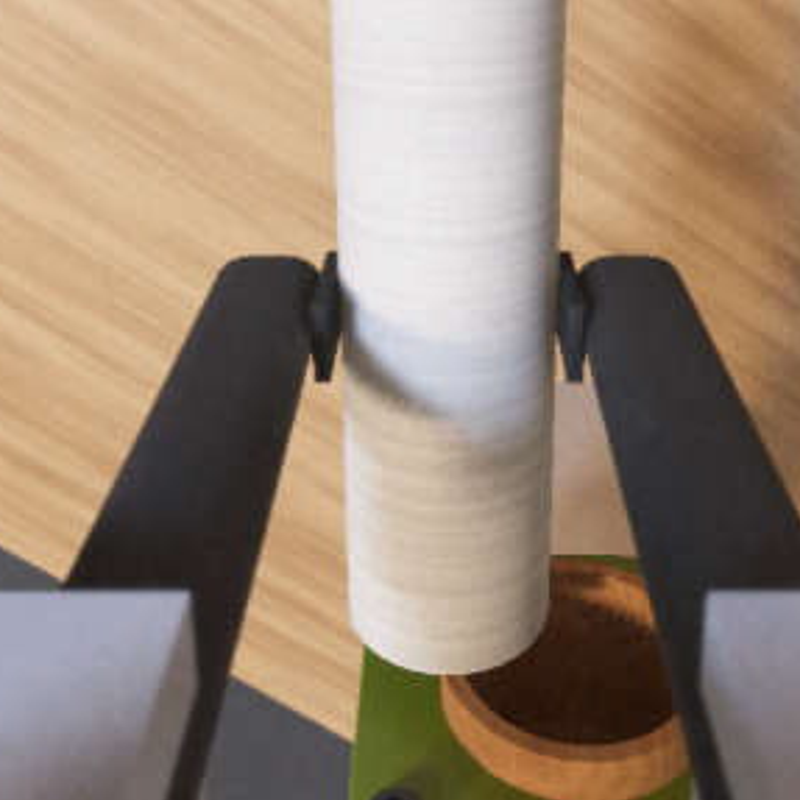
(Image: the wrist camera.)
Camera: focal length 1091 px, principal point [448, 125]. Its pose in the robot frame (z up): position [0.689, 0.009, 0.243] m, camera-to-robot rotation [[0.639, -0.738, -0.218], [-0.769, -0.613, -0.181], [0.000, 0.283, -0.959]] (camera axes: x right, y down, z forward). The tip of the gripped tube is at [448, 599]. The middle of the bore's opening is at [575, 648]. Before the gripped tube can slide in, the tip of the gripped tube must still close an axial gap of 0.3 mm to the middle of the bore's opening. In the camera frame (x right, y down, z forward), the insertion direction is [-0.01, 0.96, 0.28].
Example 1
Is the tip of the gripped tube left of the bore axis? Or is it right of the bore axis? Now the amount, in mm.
16.6 mm left
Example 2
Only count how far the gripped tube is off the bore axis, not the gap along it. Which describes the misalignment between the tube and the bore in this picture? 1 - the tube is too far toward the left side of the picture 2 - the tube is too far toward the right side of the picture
1
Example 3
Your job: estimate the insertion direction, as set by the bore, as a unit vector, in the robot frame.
[-0.77, -0.63, 0.00]
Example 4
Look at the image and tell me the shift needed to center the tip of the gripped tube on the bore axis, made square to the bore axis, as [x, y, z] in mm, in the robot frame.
[10.1, -12.4, 8.4]
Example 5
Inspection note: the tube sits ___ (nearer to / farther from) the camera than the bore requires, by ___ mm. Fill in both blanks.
Farther from, 7.2 mm
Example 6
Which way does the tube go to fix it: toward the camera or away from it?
Toward the camera, 7.2 mm.
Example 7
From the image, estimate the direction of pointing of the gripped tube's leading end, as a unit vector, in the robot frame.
[-0.77, -0.64, 0.01]
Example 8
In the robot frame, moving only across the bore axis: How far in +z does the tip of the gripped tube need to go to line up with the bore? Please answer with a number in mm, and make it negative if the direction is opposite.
8.4
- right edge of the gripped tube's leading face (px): [548, 604]
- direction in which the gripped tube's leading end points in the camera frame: [0.00, 0.96, 0.28]
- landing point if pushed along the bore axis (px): [448, 601]
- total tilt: 1°
